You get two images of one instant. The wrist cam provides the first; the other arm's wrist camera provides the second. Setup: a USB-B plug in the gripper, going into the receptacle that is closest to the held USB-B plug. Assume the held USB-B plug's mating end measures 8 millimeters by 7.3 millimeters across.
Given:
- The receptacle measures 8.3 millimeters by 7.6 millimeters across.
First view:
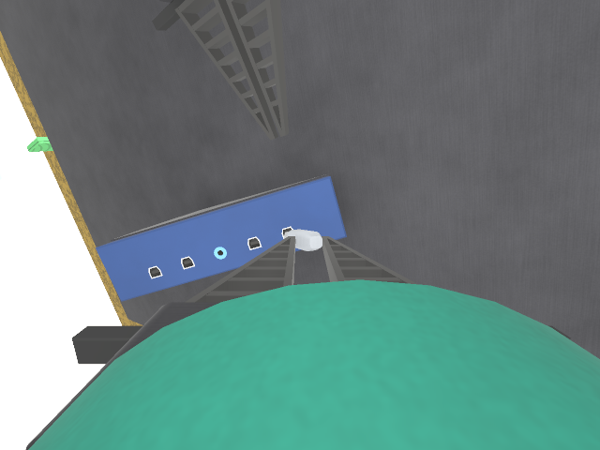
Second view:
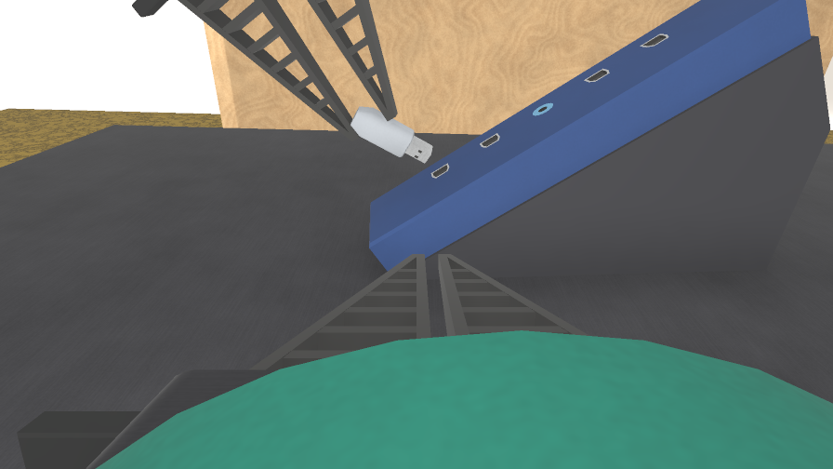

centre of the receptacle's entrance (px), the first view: [288, 233]
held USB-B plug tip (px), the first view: [288, 236]
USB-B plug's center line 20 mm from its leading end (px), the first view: [301, 239]
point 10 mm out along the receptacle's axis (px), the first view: [287, 236]
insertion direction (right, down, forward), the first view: [0.01, -0.20, 0.98]
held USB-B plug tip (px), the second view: [428, 155]
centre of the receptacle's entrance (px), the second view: [440, 171]
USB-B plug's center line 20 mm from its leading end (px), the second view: [393, 136]
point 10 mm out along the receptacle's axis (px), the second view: [430, 155]
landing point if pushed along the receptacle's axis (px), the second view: [438, 172]
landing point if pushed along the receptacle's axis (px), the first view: [289, 233]
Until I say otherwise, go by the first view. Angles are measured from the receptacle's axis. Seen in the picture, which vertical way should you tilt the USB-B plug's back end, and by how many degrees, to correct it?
Down, 8°
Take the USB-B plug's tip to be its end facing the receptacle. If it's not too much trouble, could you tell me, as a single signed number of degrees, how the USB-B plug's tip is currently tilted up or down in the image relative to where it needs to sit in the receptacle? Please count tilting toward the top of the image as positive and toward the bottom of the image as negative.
-8°
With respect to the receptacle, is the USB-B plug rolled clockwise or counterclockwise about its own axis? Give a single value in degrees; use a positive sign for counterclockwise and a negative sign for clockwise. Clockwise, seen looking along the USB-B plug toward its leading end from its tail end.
-16
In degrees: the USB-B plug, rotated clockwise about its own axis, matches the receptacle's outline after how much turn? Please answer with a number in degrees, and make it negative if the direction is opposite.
-16
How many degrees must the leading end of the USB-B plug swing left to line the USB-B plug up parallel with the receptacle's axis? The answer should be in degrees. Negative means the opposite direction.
-27
